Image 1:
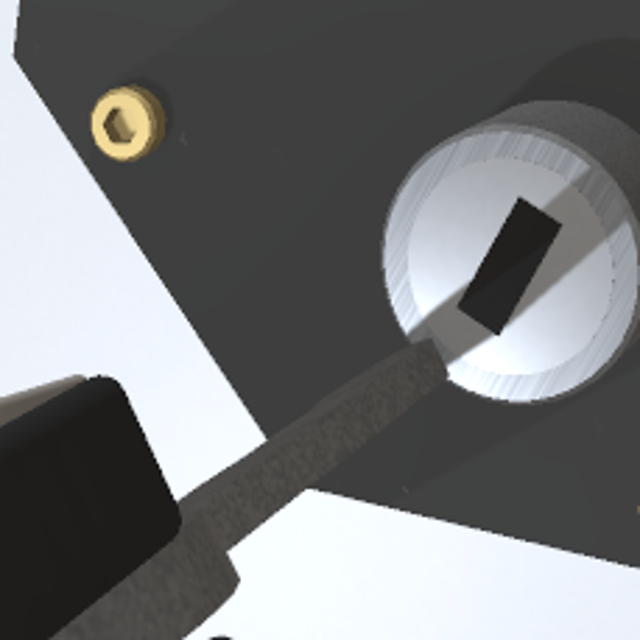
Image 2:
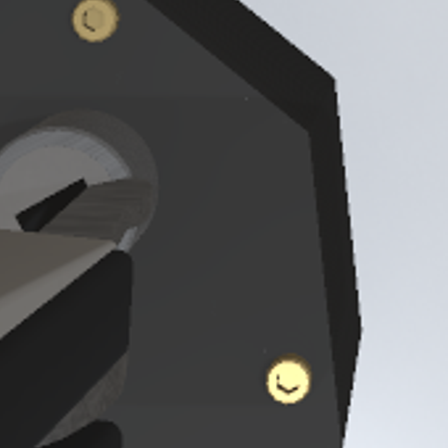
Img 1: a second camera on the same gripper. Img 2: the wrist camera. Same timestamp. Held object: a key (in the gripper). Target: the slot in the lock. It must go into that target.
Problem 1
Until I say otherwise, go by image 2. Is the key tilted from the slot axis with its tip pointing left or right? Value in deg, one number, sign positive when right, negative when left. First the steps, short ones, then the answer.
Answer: Tip at (134, 190)
10 mm back along its center line: (107, 218)
If it were straight, that would be at (107, 218)
The difference has a component of 0.0 px right
At about 10.16 px/mm, that's 0.0 / 10.16 = 0.0 mm
Its tail end leans asin(0.0 / 10) = 0° that way
Answer: 0
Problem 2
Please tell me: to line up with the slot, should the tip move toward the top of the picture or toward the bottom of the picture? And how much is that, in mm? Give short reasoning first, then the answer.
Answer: Tip at (134, 190), slot at (56, 209)
Gap along the axis ≈ 1.1 mm
Pushed straight in, it lands at (136, 187)
Its miss has a component of 22.5 px toward the top of the picture
Scale that way ≈ 9.35 px/mm
Offset = 22.5 / 9.35 = 2.4 mm
Answer: 2.4 mm down
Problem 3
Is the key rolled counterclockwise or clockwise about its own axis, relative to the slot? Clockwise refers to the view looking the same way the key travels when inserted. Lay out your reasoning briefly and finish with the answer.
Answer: Across its tip, its midline runs from (123, 190) to (144, 190)
Matched to the slot, that would run from (124, 195) to (143, 185)
So it's rolled about 30° clockwise
Answer: Clockwise
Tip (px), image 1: (410, 368)
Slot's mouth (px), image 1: (509, 266)
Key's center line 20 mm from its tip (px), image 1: (255, 483)
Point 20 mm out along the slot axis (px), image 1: (373, 362)
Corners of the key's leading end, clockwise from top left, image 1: (386, 357), (415, 342), (434, 378), (404, 394)
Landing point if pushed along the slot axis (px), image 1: (417, 362)
